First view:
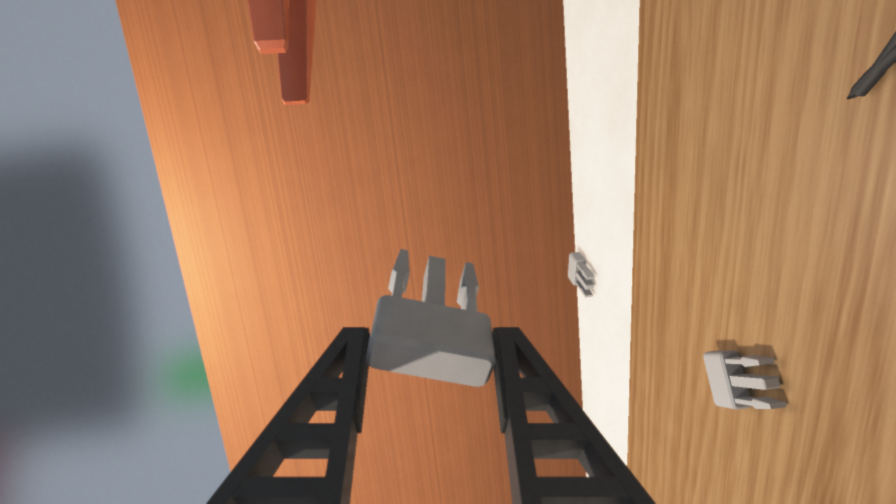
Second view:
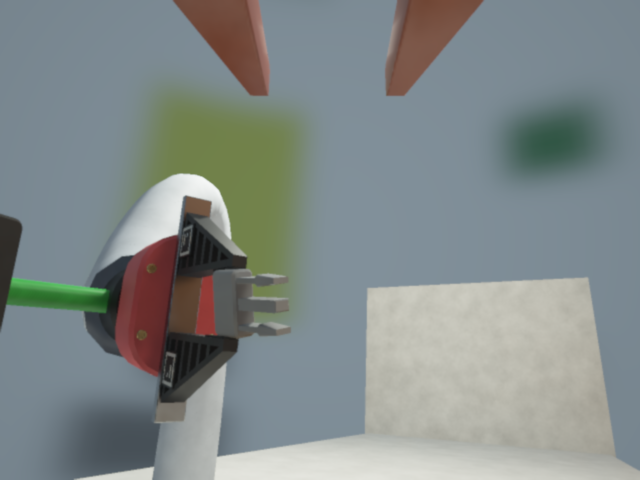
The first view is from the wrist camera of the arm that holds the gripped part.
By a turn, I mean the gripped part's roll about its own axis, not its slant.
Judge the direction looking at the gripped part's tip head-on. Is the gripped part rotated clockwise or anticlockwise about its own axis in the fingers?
anticlockwise
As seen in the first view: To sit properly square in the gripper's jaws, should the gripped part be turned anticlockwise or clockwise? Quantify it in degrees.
12.2° anticlockwise
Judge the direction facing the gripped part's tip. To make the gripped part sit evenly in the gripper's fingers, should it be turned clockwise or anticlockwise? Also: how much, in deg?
12.2° clockwise
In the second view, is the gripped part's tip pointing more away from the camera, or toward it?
toward
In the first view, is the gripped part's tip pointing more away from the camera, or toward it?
away
